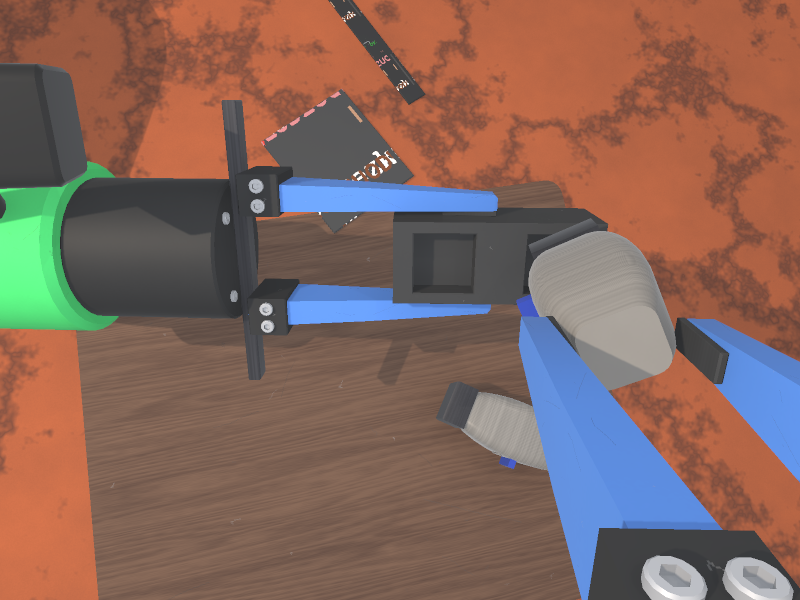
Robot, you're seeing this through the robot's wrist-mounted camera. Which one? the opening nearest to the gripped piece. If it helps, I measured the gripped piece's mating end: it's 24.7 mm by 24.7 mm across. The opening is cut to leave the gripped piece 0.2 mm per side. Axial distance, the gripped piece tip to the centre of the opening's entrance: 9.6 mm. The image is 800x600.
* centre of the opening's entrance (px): (557, 265)
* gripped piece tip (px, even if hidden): (570, 259)
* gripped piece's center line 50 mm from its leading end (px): (596, 303)
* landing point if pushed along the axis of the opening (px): (564, 252)

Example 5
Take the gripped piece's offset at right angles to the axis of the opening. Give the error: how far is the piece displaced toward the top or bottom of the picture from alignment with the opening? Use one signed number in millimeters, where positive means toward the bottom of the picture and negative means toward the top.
-5 mm

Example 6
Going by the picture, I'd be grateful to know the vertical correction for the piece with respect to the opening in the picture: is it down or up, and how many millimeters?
Down, 5 mm

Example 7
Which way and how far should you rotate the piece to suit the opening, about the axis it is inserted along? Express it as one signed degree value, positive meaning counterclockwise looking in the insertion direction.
-26.9°

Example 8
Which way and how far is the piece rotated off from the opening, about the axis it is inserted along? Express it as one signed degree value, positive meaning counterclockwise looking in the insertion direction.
+26.9°

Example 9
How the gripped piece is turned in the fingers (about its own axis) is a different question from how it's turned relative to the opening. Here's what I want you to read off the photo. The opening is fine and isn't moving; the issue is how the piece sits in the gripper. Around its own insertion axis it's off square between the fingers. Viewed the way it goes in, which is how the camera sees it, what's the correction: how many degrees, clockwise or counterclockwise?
26.9 degrees clockwise

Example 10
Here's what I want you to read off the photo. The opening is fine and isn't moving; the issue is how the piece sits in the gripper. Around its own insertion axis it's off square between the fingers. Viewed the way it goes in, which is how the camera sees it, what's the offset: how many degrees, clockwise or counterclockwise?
26.9 degrees counterclockwise

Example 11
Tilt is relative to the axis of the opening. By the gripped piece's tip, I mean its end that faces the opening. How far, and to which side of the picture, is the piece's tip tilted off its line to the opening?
6.3° to the right

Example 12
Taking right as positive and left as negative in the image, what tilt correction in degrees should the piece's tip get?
-6.3°
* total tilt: 6.3°
